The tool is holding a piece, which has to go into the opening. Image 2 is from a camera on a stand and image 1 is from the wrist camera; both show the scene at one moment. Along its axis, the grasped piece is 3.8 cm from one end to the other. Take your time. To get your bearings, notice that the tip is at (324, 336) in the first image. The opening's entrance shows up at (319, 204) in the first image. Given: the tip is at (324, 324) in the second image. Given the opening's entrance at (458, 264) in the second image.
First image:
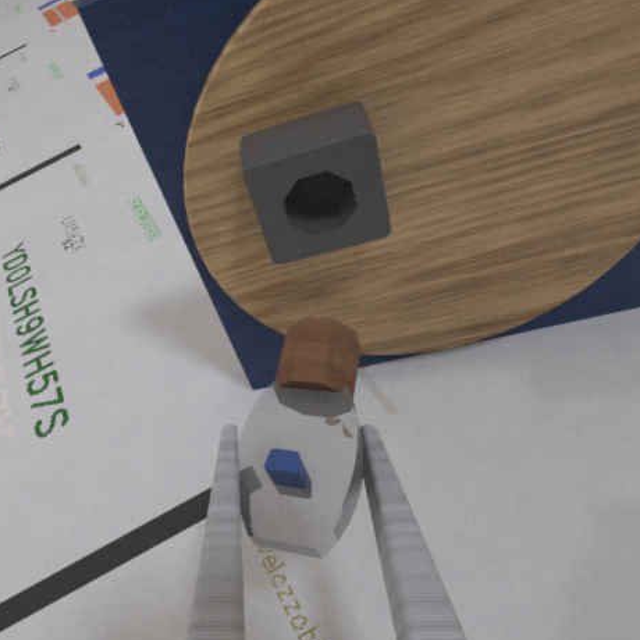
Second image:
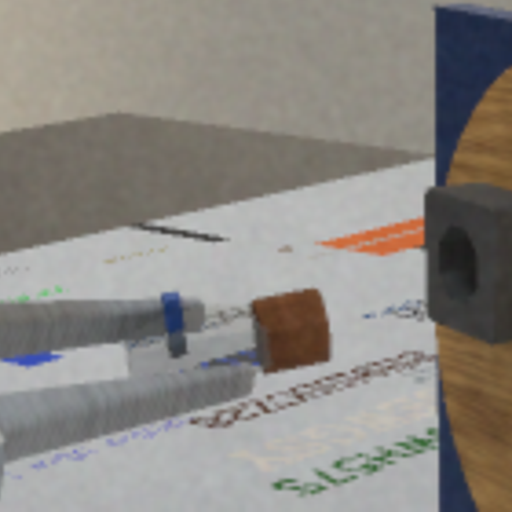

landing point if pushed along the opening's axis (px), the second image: (446, 307)
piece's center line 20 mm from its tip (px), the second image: (222, 344)
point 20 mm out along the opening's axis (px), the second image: (369, 275)

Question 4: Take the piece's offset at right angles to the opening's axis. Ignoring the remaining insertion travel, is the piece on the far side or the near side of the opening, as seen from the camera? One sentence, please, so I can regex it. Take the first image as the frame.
It is on the far side.

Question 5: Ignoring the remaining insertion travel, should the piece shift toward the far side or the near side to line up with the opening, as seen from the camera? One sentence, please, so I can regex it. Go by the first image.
It should shift toward the near side.

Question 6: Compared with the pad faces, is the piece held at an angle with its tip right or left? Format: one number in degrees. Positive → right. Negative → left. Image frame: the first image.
14
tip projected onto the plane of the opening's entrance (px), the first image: (307, 244)
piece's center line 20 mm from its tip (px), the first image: (305, 437)

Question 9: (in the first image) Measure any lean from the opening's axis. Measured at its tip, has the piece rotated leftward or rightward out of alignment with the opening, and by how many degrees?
Rightward, 18°

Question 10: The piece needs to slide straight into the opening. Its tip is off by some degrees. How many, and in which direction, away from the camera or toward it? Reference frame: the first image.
9 degrees, toward the camera.

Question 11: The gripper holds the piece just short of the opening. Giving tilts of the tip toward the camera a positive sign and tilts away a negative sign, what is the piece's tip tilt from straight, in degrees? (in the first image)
+9°
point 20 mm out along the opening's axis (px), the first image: (334, 267)

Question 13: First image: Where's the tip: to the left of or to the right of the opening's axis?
left
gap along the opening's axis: 27.5 mm

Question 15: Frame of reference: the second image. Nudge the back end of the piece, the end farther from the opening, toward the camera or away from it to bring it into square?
Toward the camera
